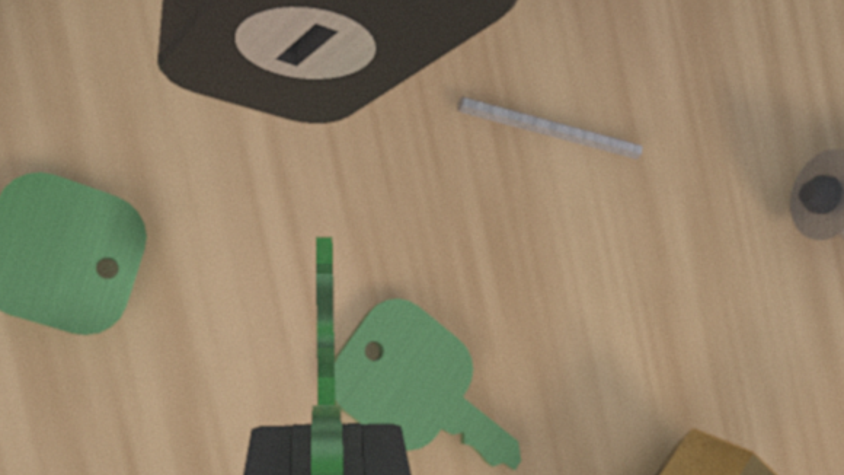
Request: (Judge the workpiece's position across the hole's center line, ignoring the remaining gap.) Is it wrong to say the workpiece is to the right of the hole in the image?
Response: No
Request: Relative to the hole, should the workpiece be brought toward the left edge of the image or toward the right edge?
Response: It should be brought toward the left edge.
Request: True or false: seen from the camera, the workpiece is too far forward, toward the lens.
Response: False
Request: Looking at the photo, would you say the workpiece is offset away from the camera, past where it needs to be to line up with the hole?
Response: Yes
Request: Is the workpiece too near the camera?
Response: No
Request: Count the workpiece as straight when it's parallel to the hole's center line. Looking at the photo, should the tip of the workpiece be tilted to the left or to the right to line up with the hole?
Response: To the right.
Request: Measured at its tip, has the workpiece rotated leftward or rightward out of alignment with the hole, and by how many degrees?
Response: Leftward, 3.7°
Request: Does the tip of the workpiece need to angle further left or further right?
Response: Further right
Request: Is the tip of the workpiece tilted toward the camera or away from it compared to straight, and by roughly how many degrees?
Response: Toward the camera, 1.6°
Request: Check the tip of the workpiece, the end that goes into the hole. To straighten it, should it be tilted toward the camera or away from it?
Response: Away from it
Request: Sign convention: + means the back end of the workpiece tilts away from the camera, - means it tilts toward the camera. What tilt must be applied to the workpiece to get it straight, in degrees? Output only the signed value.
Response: -1.6
